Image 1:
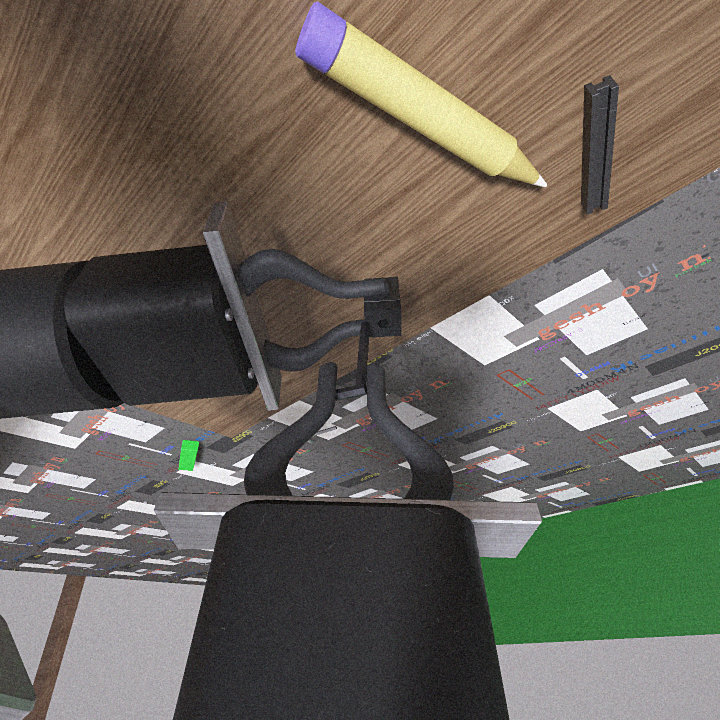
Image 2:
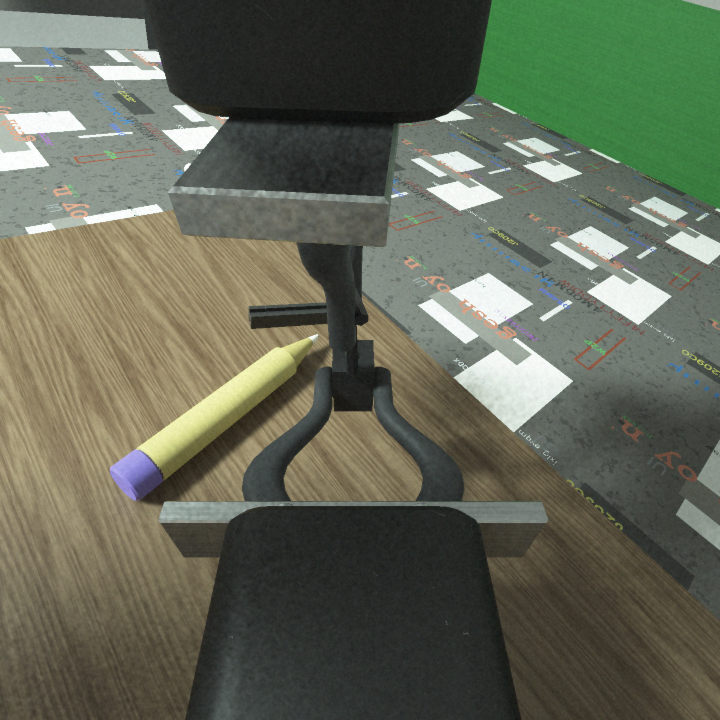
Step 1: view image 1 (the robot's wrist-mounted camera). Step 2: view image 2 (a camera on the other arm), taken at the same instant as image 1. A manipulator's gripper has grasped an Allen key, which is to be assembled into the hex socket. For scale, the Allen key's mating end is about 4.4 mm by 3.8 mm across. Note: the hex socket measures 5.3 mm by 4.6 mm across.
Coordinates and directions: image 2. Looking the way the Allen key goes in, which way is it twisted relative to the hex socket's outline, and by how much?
Counterclockwise, 16°
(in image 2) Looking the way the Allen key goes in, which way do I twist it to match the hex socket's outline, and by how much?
Clockwise, 16°
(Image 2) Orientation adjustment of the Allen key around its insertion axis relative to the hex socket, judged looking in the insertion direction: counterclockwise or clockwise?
clockwise
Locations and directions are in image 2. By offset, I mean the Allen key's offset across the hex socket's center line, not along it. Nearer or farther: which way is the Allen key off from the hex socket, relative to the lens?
Nearer
